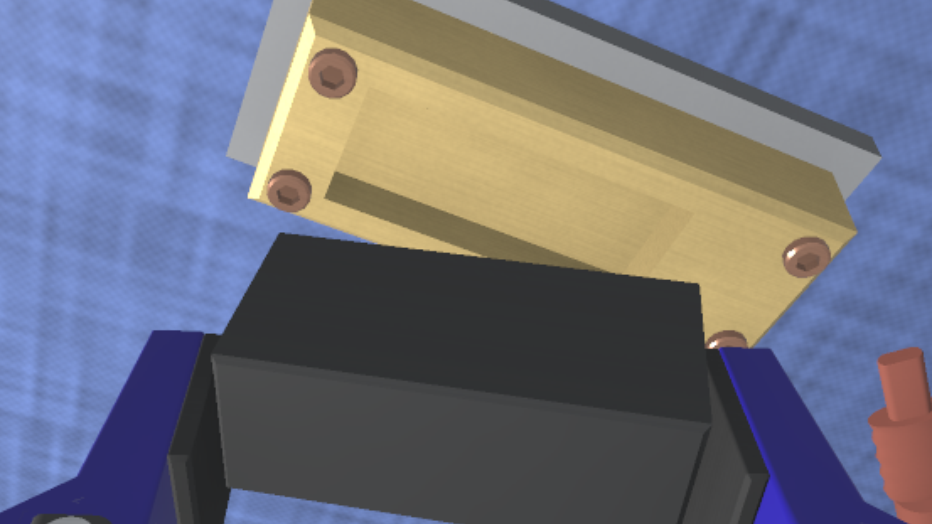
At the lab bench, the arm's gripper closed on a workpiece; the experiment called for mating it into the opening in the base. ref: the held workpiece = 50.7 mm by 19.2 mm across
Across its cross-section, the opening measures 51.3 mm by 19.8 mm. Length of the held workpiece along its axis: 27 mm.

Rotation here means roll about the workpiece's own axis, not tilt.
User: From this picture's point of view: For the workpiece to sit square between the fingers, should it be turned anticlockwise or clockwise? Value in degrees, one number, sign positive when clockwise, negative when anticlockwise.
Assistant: -1
